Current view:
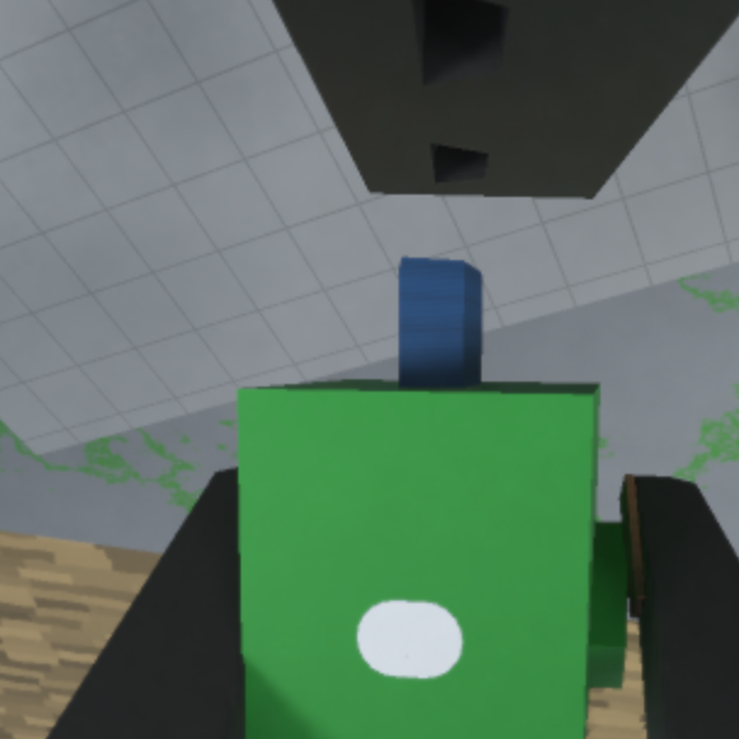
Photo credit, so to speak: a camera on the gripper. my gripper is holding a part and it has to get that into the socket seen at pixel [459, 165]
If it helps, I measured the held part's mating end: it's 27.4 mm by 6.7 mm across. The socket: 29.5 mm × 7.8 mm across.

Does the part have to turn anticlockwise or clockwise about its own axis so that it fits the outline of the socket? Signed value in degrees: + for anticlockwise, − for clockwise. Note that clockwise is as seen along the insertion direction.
-9
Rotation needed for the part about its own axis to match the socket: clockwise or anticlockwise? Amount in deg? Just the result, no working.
Clockwise, 9°
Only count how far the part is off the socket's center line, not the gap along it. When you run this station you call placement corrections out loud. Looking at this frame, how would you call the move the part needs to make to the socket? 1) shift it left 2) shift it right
2
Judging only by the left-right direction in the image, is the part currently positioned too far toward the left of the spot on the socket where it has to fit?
Yes
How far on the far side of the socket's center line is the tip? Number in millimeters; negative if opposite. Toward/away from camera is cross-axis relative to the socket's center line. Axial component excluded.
-21
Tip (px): (447, 266)
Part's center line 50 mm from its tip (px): (443, 654)
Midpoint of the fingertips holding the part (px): (455, 480)
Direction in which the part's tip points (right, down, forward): [0.01, -0.99, -0.14]
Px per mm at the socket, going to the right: 7.0
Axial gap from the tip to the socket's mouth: 16 mm
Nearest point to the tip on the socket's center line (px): (457, 280)
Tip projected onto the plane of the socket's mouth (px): (450, 132)
